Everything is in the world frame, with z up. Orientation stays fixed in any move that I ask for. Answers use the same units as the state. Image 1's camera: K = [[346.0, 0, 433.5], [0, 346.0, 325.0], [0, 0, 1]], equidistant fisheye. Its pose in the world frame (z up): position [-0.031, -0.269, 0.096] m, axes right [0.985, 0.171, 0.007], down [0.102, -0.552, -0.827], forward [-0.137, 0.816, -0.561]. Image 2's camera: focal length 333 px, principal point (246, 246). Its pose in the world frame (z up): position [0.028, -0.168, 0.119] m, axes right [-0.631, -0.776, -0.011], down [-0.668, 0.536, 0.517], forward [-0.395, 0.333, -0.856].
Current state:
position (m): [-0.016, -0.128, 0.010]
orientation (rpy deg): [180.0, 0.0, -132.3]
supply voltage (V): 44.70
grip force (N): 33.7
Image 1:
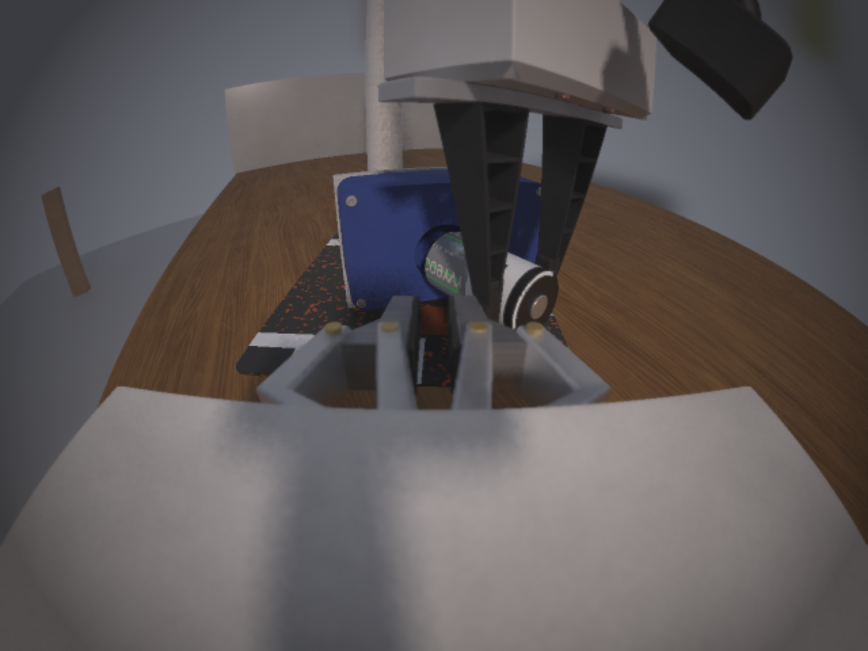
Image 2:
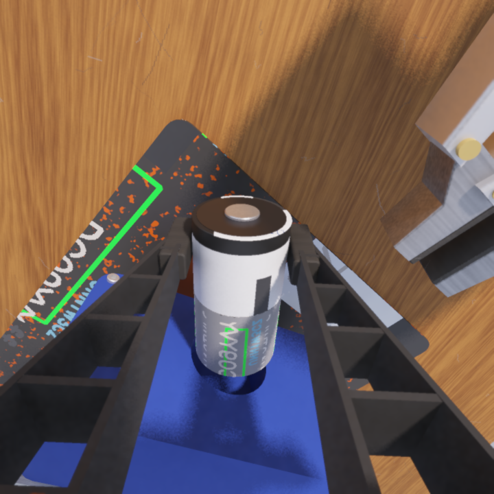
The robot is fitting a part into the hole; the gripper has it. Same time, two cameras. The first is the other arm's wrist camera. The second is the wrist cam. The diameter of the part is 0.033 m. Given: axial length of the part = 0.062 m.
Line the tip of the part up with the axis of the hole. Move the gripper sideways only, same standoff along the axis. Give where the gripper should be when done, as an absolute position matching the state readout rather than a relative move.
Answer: [-0.016, -0.128, 0.012]
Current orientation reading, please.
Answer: [180.0, 0.0, -132.3]
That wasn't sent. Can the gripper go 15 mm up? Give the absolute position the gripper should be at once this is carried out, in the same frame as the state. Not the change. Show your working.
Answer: Now at [-0.016, -0.128, 0.010]
Move by [0.000, 0.000, 0.015]
x: -0.016 + 0.000 = -0.016
y: -0.128 + 0.000 = -0.128
z: 0.010 + 0.015 = 0.025
Answer: [-0.016, -0.128, 0.025]
